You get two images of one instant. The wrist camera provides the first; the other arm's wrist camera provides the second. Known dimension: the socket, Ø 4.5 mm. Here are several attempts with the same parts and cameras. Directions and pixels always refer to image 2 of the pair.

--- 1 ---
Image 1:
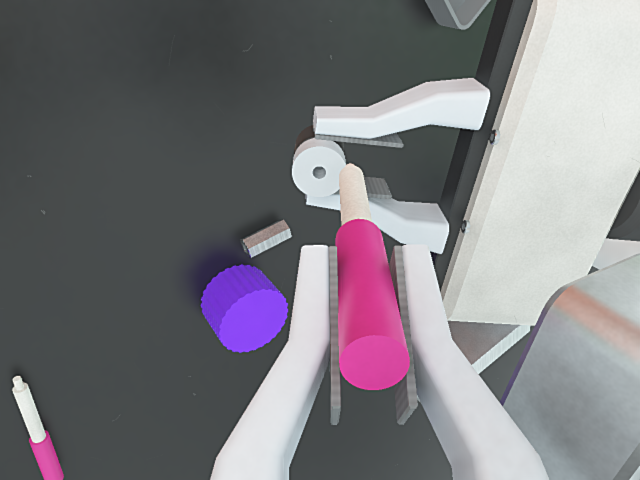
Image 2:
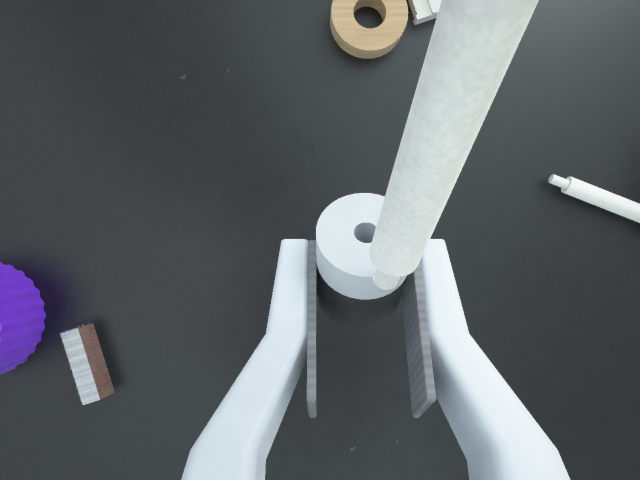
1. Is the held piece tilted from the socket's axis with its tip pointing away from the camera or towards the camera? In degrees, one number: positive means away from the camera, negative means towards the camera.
-2
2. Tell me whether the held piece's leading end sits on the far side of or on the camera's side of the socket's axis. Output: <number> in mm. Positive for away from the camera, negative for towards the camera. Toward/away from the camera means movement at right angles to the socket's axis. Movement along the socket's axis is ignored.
-9

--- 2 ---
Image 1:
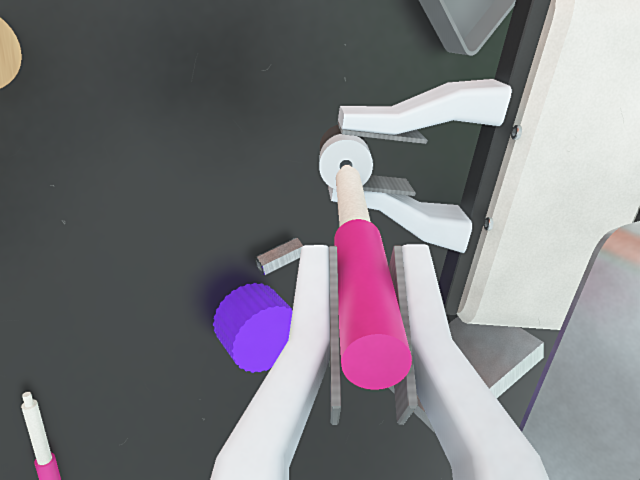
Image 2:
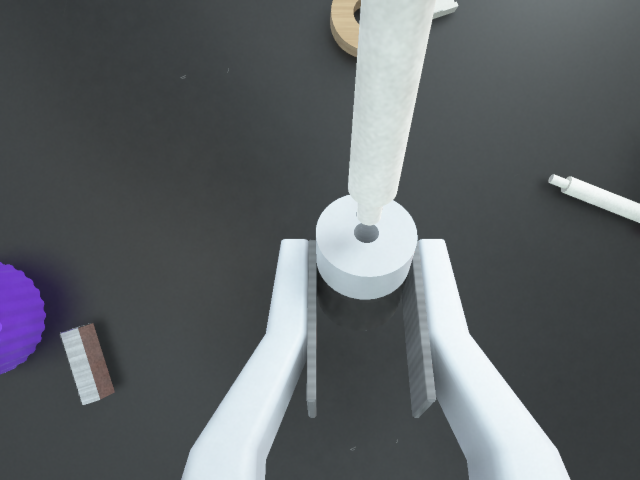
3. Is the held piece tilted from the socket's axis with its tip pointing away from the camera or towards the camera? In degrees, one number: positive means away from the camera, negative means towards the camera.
0
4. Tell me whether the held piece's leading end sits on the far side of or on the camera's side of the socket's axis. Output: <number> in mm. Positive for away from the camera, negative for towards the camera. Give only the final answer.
0

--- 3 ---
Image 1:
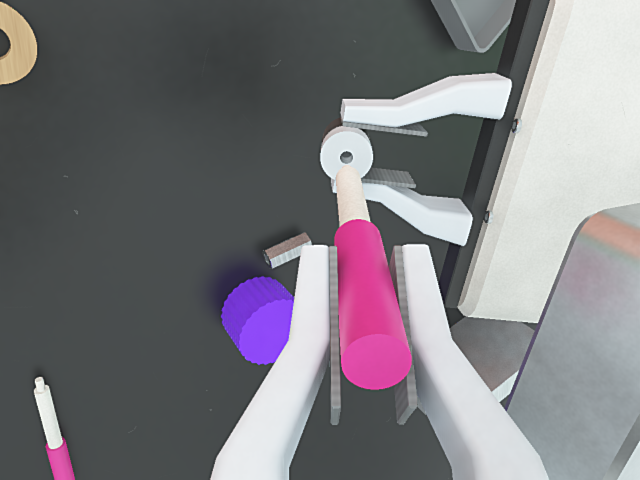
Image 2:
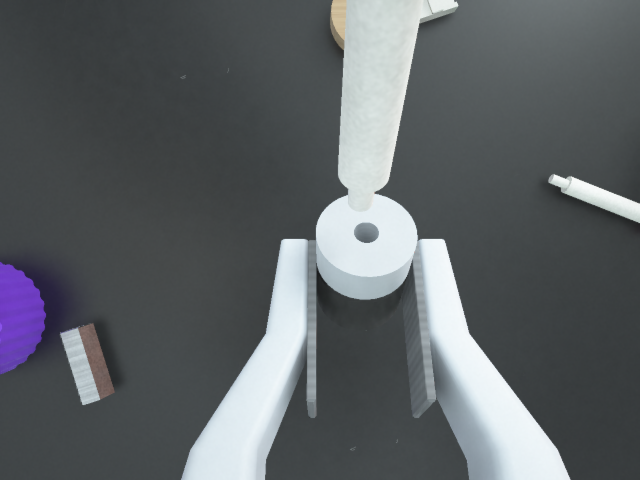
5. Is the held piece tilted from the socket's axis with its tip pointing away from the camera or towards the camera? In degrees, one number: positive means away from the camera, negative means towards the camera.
2
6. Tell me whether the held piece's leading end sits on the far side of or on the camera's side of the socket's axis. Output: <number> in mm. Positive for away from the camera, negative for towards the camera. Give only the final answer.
0

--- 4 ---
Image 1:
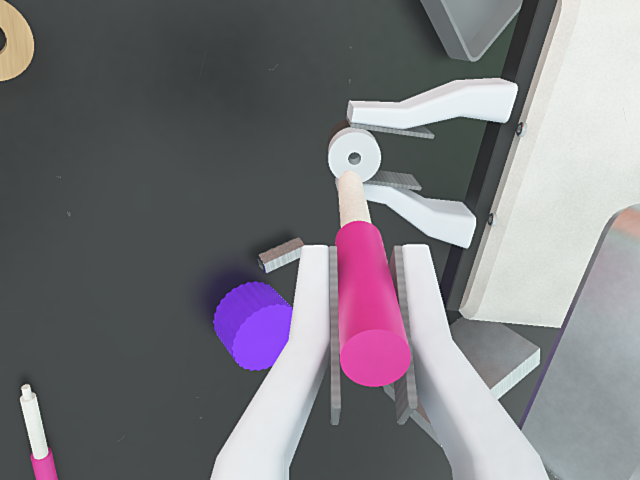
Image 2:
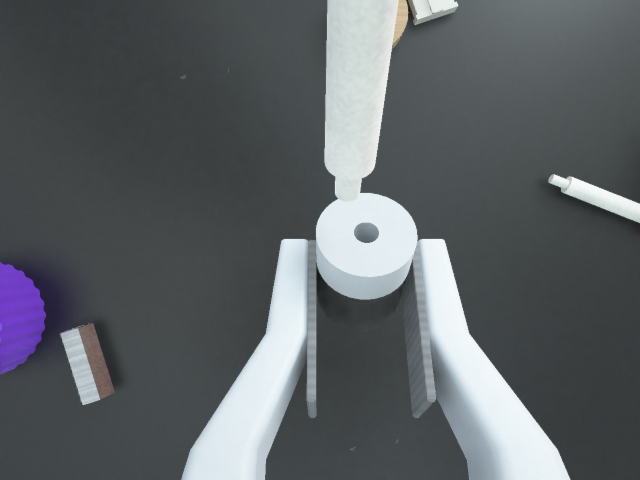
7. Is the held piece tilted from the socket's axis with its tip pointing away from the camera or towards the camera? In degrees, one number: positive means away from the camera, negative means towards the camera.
-1
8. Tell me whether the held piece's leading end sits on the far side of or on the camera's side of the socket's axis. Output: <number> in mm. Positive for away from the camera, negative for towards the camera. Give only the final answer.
1

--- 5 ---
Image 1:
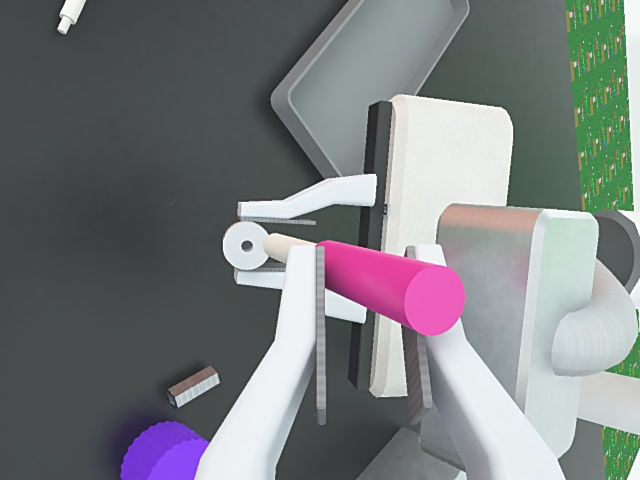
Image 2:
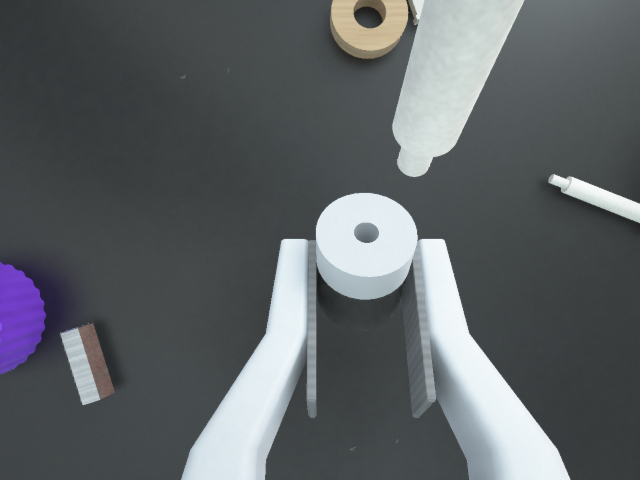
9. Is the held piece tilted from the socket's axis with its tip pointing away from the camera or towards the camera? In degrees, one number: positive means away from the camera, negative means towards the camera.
10
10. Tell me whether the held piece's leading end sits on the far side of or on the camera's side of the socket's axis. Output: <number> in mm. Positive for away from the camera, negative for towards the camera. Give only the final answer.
-5
